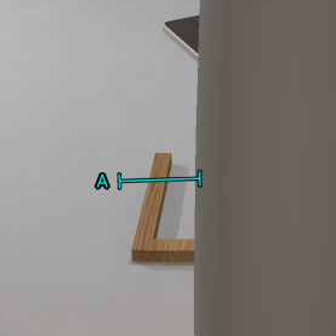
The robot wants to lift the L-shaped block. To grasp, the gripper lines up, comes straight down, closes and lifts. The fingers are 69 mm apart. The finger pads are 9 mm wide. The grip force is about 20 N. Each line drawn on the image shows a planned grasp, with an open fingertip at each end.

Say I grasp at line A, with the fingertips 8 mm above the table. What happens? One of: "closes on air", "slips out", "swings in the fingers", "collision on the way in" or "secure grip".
secure grip
